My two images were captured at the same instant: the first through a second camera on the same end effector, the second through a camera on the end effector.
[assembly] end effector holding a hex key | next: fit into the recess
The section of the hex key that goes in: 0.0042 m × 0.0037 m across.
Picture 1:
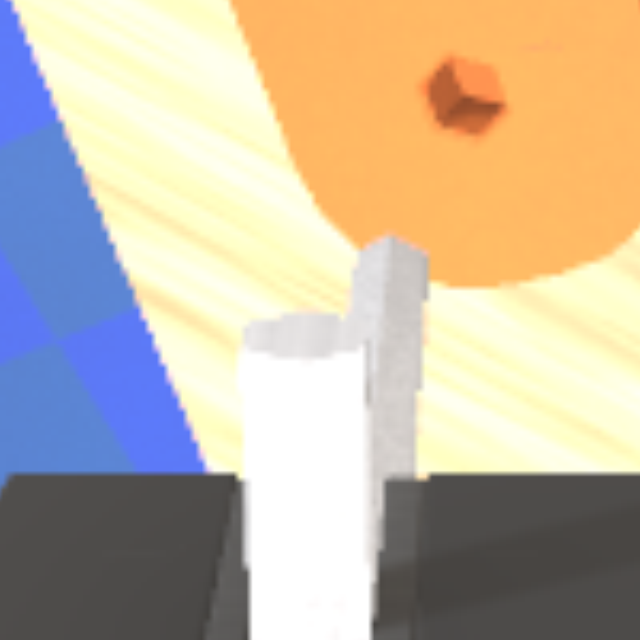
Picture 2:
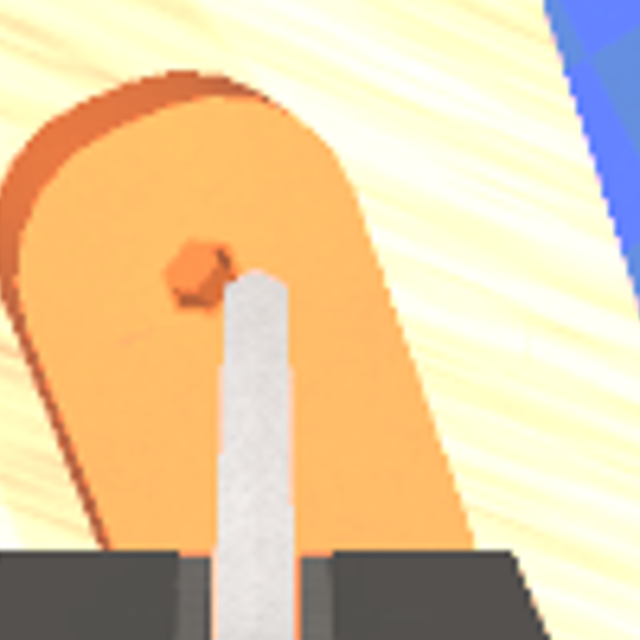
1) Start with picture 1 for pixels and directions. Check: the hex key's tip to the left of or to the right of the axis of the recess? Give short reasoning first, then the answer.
Leading end at (391, 270), recess at (463, 100)
Gap along the axis ≈ 16.2 mm
Pushed straight in, it lands at (481, 146)
Its miss has a component of 18.0 px to the right
Scale that way ≈ 17.34 px/mm
Offset = 18.0 / 17.34 = 1.0 mm
Final answer: Right
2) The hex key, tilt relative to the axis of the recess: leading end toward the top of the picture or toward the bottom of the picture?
Down
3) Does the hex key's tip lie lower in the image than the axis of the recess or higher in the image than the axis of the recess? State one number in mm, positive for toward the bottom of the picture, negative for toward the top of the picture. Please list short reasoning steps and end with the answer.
Leading end at (391, 270), recess at (463, 100)
Gap along the axis ≈ 16.2 mm
Pushed straight in, it lands at (481, 146)
Its miss has a component of 44.0 px toward the bottom of the picture
Scale that way ≈ 16.5 px/mm
Offset = 44.0 / 16.5 = 2.7 mm
Final answer: +2.7
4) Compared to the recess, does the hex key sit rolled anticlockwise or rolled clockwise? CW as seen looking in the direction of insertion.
Clockwise
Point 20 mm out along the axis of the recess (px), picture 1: (347, 252)
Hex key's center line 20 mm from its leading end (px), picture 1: (375, 430)
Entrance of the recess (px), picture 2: (203, 277)
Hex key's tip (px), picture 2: (256, 301)
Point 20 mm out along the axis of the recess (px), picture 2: (291, 360)
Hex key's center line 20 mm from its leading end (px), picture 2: (255, 433)
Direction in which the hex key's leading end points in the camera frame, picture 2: [0.00, -0.33, 0.94]
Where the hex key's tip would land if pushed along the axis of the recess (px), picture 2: (187, 238)
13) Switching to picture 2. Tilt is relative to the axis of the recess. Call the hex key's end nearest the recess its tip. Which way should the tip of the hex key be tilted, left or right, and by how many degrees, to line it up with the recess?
Left, 16 degrees
